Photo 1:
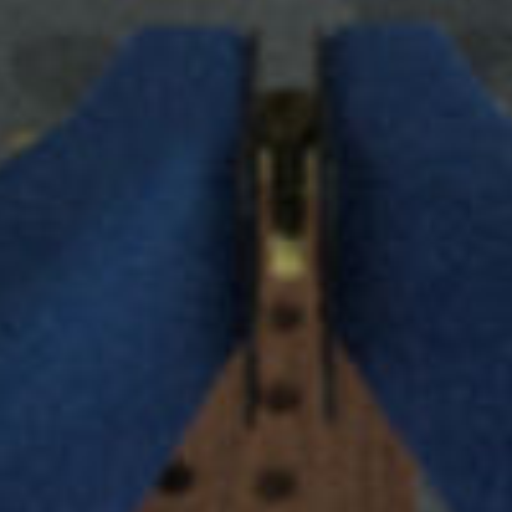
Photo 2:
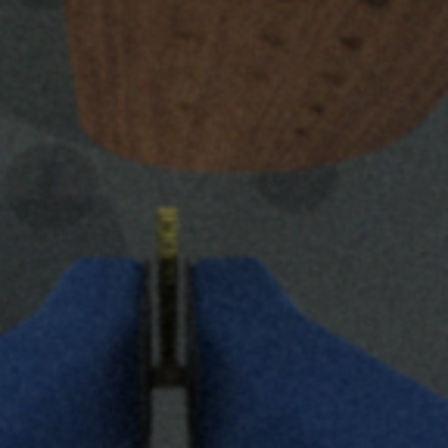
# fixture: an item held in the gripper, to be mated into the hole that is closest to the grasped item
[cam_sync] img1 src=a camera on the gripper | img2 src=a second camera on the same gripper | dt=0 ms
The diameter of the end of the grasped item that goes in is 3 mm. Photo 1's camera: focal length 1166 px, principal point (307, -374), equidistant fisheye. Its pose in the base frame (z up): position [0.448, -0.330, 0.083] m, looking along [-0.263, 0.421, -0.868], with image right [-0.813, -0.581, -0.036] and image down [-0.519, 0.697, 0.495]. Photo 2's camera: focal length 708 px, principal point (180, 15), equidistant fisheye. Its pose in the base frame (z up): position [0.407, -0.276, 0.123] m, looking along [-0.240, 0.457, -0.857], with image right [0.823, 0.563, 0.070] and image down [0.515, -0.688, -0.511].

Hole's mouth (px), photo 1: (284, 314)
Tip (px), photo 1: (288, 264)
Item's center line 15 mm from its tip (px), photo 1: (287, 172)
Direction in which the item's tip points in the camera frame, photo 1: [-0.01, 0.87, 0.49]
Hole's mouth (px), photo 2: (170, 133)
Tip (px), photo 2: (167, 210)
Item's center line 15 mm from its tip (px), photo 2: (168, 323)
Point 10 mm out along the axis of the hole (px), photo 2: (170, 203)
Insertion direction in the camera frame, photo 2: [-0.01, -0.86, 0.51]
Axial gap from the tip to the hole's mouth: 0.011 m
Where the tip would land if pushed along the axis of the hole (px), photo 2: (167, 131)
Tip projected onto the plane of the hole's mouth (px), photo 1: (288, 318)

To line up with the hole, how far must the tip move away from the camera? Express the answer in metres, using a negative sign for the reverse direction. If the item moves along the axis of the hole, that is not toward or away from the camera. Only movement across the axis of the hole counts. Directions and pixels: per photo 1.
0.001

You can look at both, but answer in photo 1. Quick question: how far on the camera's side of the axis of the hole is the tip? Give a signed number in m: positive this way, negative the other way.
0.001

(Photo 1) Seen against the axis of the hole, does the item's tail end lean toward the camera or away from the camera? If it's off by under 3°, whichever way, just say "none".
none
